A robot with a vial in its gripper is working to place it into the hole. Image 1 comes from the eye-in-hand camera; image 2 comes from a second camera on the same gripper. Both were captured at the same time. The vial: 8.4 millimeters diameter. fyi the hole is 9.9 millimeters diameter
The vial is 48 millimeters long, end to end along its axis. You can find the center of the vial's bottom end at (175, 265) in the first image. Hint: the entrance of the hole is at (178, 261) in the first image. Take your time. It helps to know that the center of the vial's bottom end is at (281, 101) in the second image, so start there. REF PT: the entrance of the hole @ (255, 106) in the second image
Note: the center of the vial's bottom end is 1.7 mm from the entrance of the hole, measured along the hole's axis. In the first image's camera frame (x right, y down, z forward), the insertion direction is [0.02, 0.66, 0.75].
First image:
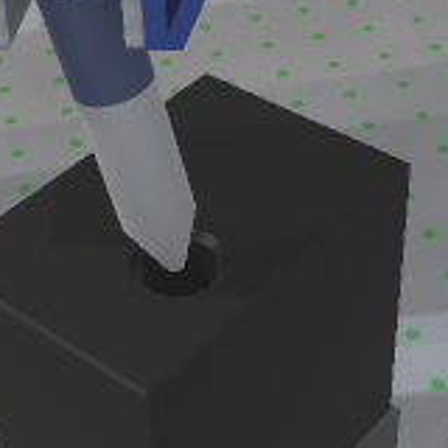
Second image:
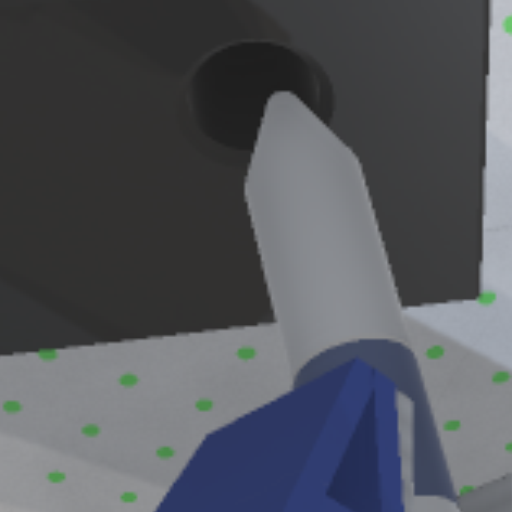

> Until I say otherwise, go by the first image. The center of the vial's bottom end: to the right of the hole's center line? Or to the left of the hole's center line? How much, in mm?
left, 0.4 mm

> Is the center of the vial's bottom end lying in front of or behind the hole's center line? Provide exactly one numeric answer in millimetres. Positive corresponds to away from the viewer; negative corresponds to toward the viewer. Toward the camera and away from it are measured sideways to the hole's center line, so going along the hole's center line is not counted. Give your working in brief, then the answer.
The first image: tip at (175, 265), hole at (178, 261)
The second image: tip at (281, 101), hole at (255, 106)
Let g be the gap along the axis, d the offset away from the first image's camera, and s the offset to the right in the first image
s ≈ -0.4 mm
In the first image it looks -0.4 mm out along the axis: 0.75 g + 0.67 d = -0.4
In the second image it looks 2.0 mm across the axis (right is positive): -0.69 d - 0.72 s = 2.0
Solving: g = 1.7 mm, d = -2.5 mm
So: -2.5

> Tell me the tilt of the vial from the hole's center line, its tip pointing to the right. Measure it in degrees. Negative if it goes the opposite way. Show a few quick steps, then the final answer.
Tip at (175, 265)
30 mm back along its center line: (95, 32)
If it were straight, that would be at (147, 29)
The difference has a component of 51.9 px to the left
At about 10.62 px/mm, that's 51.9 / 10.62 = 4.9 mm
Its tail end leans asin(4.9 / 30) = 9° that way, so its tip points to the right
So: 9

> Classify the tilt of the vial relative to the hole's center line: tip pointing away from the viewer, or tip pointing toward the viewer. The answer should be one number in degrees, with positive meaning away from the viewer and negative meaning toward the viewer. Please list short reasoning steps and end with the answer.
If it were straight, the vial would be seen about 48° from end-on
It's seen about 51° from end-on
Its tail end leans 51 - 48 = 3° away from the viewer, so its tip points toward the viewer
So: -3
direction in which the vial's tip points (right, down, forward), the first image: [0.19, 0.66, 0.73]
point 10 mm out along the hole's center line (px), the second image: (267, 199)
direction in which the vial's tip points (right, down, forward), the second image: [-0.23, -0.88, 0.41]
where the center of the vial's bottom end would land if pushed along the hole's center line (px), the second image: (279, 87)
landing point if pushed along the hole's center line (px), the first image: (177, 276)

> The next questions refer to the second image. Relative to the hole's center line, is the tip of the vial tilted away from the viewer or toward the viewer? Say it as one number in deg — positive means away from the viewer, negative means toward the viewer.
-8

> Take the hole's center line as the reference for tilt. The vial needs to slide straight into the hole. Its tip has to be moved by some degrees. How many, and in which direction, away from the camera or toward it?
8 degrees, away from the camera.
